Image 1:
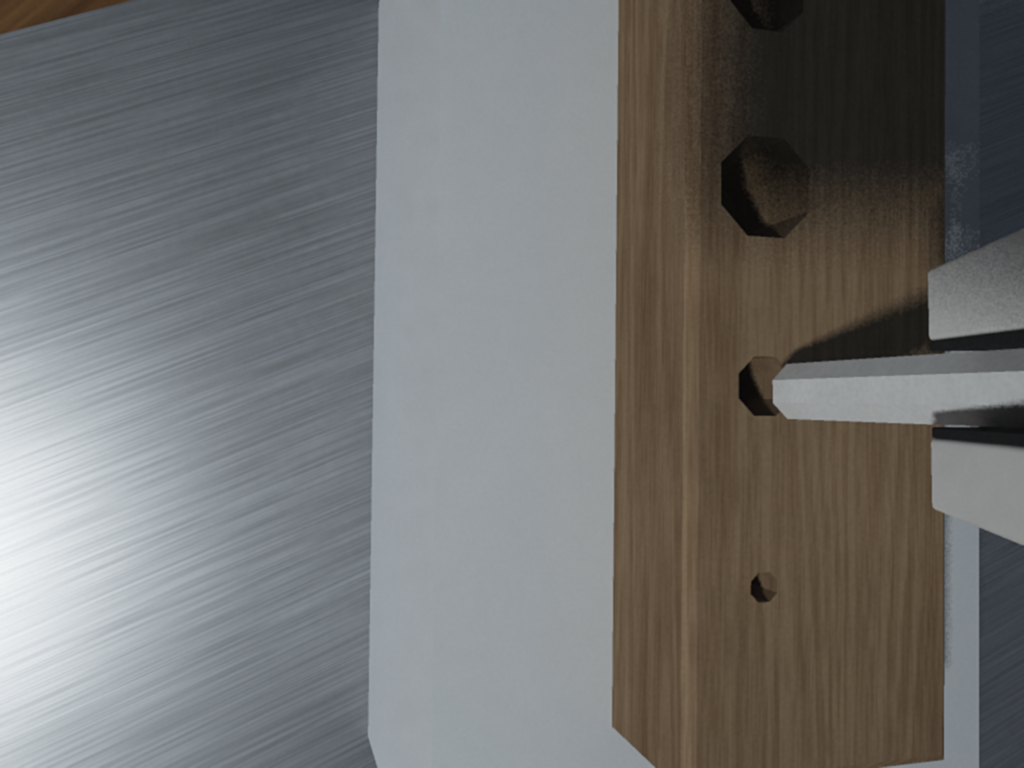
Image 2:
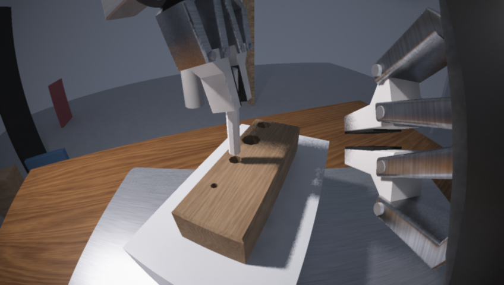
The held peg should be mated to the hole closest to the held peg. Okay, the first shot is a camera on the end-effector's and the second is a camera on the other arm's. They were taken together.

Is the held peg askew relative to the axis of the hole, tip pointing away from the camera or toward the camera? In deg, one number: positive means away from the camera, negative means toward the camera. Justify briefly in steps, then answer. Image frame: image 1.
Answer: If it were straight, the held peg would be seen about 33° from end-on
It's seen about 33° from end-on
Its tail end leans 33 - 33 = 0°
=> 0
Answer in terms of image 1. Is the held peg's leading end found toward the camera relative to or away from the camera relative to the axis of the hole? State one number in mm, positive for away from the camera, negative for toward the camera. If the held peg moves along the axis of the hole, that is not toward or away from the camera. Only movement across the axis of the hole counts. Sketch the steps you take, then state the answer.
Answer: Image 1: tip at [794, 391], hole at [765, 386]
Image 2: tip at [234, 152], hole at [235, 159]
Let g be the gap along the axis, d the offset away from image 1's camera, and s the offset downward in image 1
s ≈ 0.9 mm
In image 1 it looks 4.2 mm out along the axis: 0.53 g + 0.85 d = 4.2
In image 2 it looks 5.2 mm out along the axis: 0.8 g - 0.27 d - 0.53 s = 5.2
Solving: g = 7.2 mm, d = 0.4 mm
=> 0.4
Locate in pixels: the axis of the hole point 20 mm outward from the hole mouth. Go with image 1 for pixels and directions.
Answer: [846, 384]
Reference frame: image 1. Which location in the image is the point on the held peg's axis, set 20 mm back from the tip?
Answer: [885, 390]
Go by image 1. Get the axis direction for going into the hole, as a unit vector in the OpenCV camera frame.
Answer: [-0.27, 0.02, 0.96]
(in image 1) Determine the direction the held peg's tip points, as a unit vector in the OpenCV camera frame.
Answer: [-0.27, 0.02, 0.96]
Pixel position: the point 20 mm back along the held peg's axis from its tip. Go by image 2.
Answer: [233, 128]
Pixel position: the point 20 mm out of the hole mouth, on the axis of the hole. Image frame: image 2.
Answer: [233, 137]
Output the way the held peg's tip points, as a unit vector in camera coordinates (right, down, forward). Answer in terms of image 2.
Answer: [0.00, 0.86, 0.52]
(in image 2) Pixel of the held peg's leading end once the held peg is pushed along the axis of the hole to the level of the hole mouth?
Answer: [235, 160]
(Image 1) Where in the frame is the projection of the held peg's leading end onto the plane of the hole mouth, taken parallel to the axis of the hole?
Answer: [767, 391]
